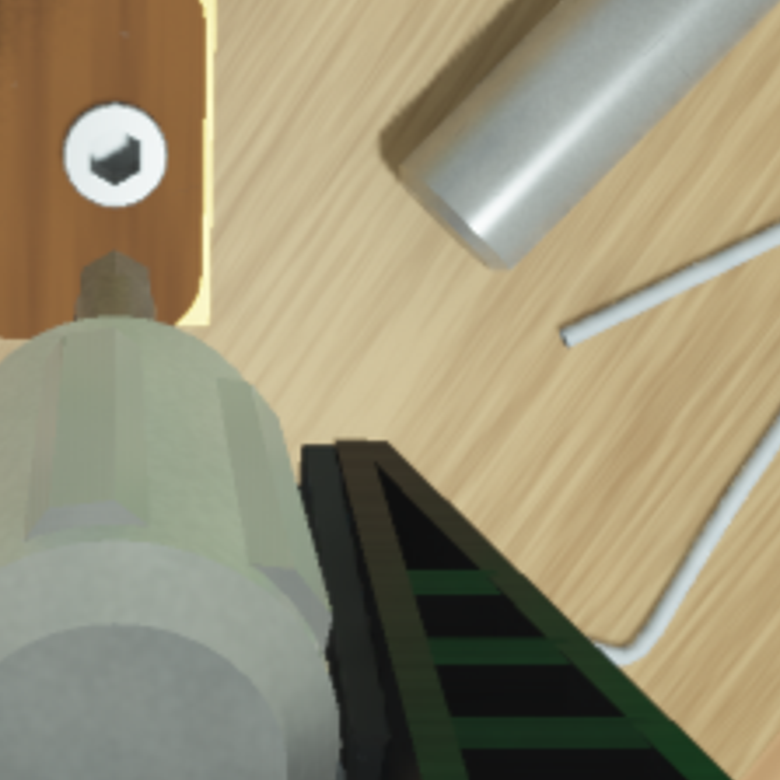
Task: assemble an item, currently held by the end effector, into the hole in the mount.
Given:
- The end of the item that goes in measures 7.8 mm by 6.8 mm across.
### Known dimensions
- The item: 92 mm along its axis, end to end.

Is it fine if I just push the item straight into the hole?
Yes. It's lined up and straight, so push it straight in.
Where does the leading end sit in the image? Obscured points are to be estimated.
(115, 285)
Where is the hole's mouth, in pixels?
(115, 156)
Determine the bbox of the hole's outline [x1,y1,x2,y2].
[88, 127, 141, 185]
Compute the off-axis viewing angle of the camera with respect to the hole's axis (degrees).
11°
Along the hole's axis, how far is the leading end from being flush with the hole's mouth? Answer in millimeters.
Can't tell exactly from nearly end-on: about 54 to 78 mm. A look from the side would help.
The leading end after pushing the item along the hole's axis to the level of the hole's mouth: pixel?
(115, 156)
